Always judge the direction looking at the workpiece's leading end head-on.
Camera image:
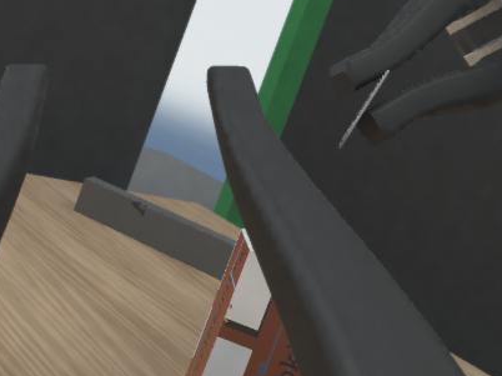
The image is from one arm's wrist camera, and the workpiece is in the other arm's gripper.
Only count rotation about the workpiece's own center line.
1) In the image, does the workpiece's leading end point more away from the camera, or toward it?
Toward
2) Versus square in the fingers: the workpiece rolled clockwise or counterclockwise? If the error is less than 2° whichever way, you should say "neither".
Counterclockwise
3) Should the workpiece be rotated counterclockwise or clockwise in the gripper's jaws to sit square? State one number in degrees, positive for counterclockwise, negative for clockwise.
-30
